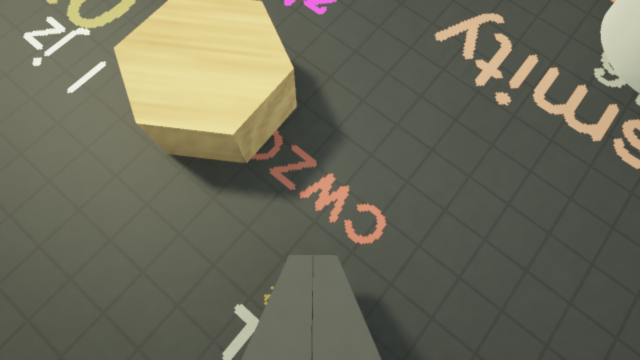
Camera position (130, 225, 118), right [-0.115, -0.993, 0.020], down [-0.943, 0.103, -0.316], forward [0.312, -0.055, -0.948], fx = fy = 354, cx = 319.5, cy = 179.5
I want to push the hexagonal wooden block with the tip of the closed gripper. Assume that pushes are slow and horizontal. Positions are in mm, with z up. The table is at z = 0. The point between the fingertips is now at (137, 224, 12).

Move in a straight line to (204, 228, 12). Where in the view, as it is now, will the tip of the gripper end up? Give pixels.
(279, 75)

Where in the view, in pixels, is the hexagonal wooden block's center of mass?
(213, 79)

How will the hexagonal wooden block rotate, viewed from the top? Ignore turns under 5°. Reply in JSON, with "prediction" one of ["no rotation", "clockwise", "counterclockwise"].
{"prediction": "counterclockwise"}

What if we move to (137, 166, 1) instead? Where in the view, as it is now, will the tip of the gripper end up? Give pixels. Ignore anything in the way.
(486, 254)

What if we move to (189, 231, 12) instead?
(273, 114)
